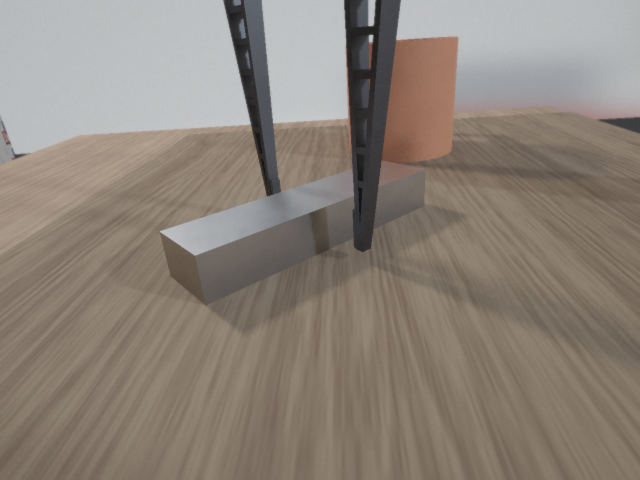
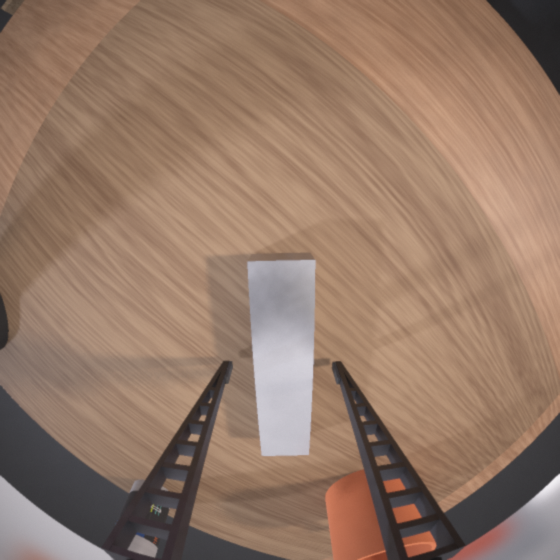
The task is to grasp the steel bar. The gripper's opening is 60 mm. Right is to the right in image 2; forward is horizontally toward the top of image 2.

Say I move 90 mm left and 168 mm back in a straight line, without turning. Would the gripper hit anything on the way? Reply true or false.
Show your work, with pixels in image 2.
Path of the gripper's tip: (282, 365) to (188, 499)
Height above the table: 5 mm to 5 mm
After 28 mm, a finger hits the steel bar at (310, 416).
Answer: true
